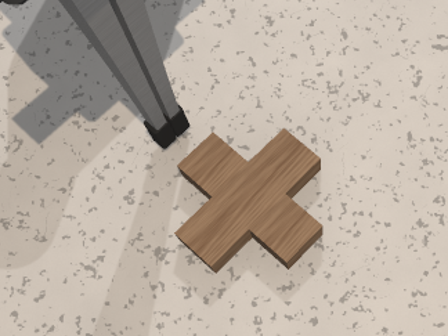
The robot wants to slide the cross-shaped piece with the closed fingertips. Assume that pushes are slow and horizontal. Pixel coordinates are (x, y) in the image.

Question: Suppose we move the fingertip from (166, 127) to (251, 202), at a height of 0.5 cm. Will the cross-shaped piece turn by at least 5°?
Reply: No
